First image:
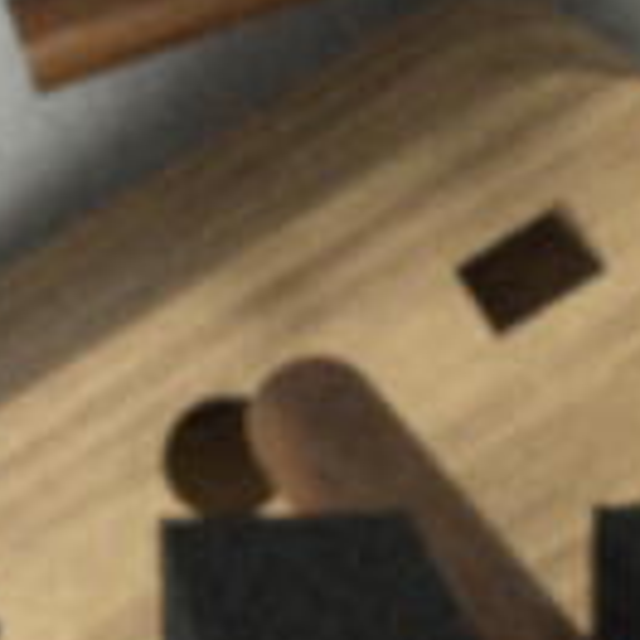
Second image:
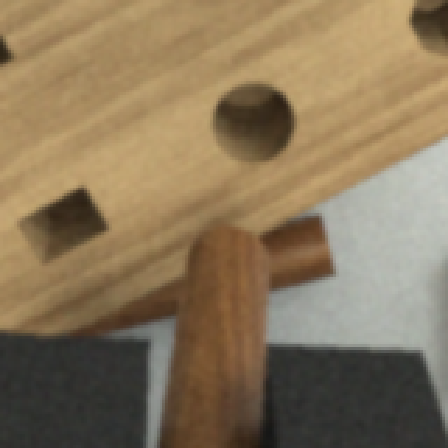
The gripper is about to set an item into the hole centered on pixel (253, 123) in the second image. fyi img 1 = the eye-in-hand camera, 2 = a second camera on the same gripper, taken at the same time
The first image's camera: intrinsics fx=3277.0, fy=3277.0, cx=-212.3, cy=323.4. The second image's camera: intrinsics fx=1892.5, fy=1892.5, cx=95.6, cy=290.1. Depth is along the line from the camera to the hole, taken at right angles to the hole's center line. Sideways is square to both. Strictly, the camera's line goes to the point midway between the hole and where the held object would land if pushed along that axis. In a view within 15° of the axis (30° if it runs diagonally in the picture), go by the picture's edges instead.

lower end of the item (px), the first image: [314, 420]
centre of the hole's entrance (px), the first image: [227, 457]
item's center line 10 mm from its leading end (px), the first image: [352, 471]
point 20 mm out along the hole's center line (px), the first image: [268, 559]
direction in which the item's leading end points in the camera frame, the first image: [-0.04, -0.24, 0.97]
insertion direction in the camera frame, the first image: [0.02, -0.24, 0.97]
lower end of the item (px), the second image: [227, 265]
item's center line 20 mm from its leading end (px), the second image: [219, 350]
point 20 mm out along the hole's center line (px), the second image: [262, 184]
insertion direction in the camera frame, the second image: [0.04, -0.35, 0.94]
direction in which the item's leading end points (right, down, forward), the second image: [0.10, -0.35, 0.93]
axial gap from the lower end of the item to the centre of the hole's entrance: 19 mm
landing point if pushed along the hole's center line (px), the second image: [222, 198]
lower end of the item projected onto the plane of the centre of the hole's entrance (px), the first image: [269, 333]

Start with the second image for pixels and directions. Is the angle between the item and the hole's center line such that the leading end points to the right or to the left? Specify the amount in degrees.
right, 3°

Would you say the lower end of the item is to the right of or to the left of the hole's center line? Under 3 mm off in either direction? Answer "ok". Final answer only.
left

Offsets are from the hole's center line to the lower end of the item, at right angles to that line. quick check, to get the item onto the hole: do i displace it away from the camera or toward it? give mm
toward the camera, 7 mm
